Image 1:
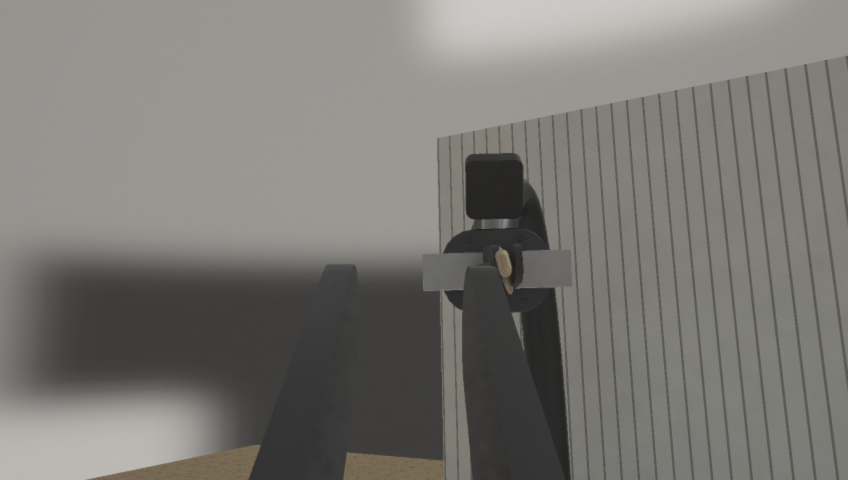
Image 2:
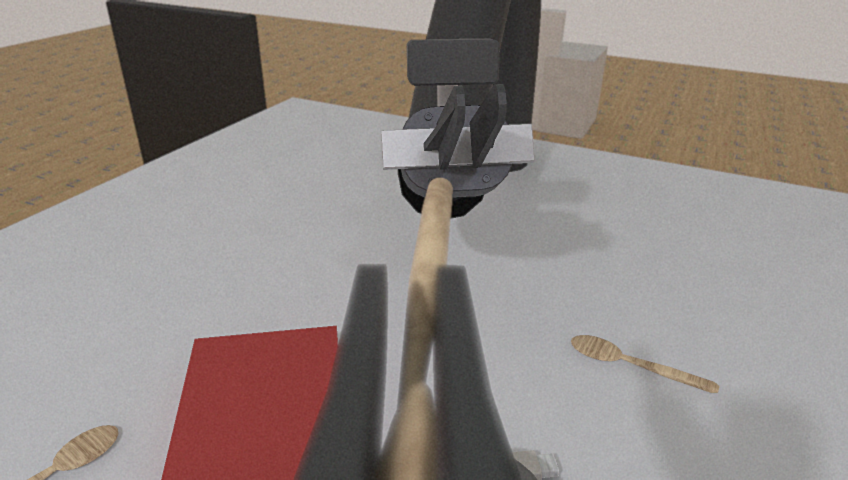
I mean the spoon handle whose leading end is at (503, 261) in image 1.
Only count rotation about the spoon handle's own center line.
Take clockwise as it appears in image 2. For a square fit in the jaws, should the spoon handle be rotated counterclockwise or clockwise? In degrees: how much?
counterclockwise, 12°
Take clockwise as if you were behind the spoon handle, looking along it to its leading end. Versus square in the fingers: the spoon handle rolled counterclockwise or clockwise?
clockwise
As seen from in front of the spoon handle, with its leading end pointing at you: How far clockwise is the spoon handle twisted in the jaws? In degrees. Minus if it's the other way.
-12
